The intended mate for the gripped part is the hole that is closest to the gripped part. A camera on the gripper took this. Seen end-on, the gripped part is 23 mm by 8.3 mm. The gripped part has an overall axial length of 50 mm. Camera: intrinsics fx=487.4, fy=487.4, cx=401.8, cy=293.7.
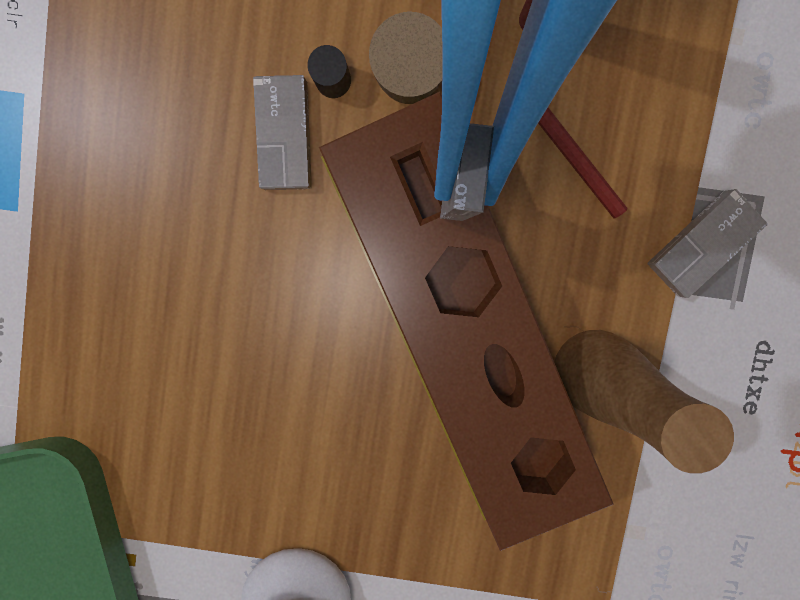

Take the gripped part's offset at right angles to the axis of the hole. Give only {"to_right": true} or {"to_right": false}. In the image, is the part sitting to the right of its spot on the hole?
{"to_right": true}
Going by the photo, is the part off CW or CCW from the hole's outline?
It's off 30° CW.
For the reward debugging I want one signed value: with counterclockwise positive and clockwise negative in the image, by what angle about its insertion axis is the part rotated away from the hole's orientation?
-30°
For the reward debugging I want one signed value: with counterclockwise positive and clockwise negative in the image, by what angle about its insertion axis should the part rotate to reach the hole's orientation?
30°
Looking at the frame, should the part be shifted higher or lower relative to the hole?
Higher
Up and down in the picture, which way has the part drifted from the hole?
Down
